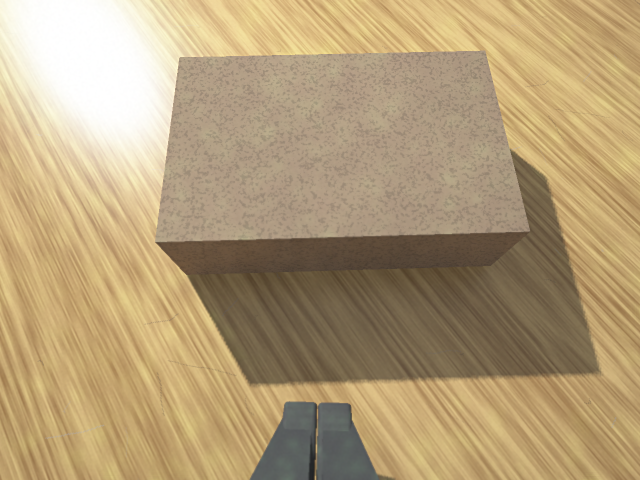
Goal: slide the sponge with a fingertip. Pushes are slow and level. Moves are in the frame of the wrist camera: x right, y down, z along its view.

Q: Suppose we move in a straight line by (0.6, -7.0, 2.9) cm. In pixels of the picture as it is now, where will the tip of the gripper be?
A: (335, 159)

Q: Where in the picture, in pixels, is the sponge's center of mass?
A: (336, 162)

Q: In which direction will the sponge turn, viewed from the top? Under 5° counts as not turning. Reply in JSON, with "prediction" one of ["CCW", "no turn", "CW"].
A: {"prediction": "no turn"}

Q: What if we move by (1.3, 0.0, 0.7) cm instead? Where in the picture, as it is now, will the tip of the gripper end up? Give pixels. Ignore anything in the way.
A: (368, 404)

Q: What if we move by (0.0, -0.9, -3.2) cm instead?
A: (316, 439)

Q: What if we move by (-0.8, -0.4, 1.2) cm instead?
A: (287, 381)
